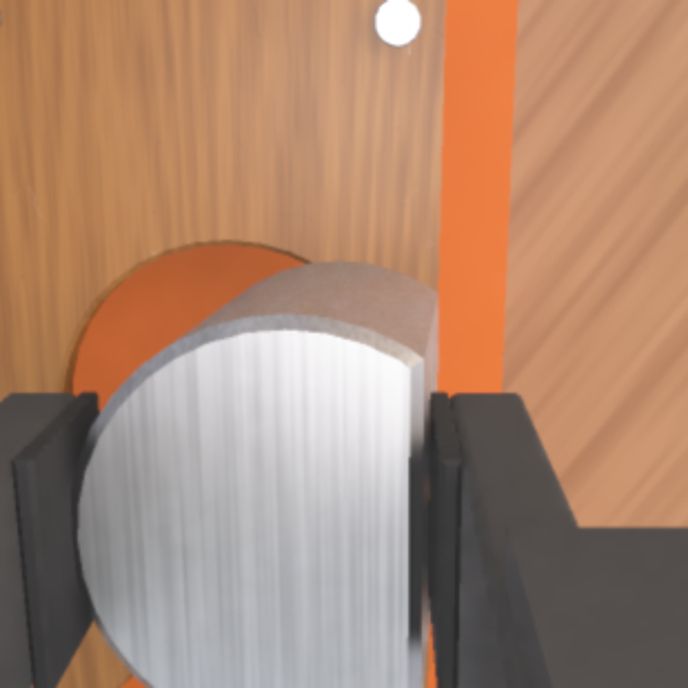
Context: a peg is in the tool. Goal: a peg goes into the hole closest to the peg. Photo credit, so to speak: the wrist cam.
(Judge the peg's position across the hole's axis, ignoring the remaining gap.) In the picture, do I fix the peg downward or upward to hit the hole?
Fix it downward in the picture.

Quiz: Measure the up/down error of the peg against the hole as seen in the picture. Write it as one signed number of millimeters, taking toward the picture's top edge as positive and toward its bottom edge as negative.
+0.7 mm

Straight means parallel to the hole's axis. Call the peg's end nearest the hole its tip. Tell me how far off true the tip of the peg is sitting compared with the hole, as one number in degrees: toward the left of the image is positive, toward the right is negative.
-3.9°

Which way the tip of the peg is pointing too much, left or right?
It points too much to the right.

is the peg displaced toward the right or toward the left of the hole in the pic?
toward the right

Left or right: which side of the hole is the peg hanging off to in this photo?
right
